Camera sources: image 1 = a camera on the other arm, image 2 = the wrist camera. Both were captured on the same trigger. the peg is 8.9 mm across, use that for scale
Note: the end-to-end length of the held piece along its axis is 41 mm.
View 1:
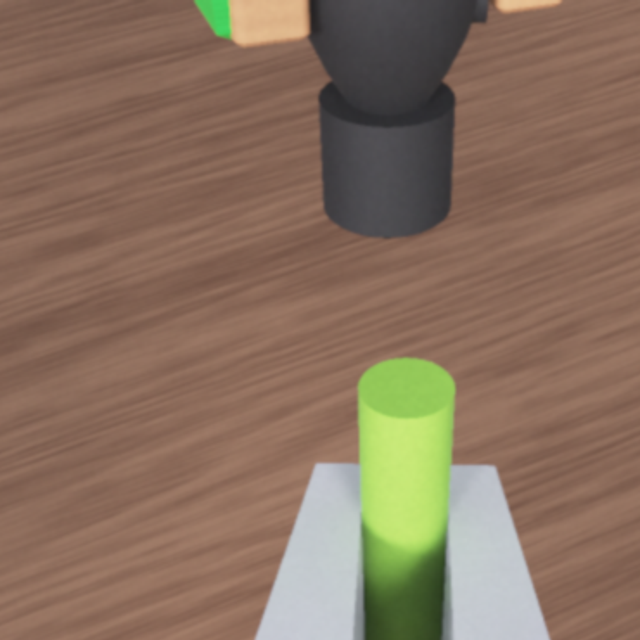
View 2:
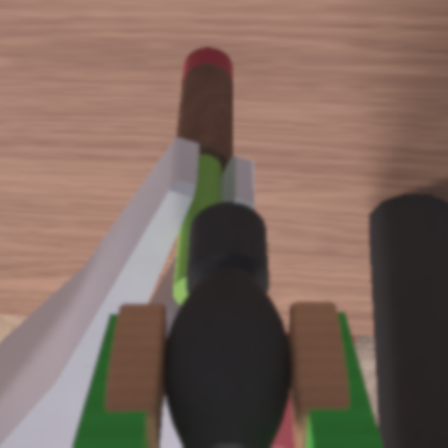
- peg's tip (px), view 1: (406, 387)
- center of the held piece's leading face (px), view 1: (387, 206)
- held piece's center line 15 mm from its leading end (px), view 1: (387, 66)
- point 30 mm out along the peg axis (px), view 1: (410, 76)
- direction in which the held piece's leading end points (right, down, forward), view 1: [-0.02, 0.76, 0.65]
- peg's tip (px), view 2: (196, 292)
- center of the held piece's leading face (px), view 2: (228, 230)
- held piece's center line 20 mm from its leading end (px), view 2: (227, 326)
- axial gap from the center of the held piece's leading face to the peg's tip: 6.4 mm
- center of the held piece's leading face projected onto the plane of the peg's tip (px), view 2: (228, 205)
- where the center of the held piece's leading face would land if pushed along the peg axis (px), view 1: (387, 259)

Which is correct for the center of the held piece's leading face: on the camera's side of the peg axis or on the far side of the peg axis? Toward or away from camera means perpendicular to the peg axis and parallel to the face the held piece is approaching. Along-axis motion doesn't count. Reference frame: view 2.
camera's side

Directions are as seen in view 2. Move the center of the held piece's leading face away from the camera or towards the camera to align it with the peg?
away

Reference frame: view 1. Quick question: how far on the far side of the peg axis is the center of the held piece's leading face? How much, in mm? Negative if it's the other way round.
+22.0
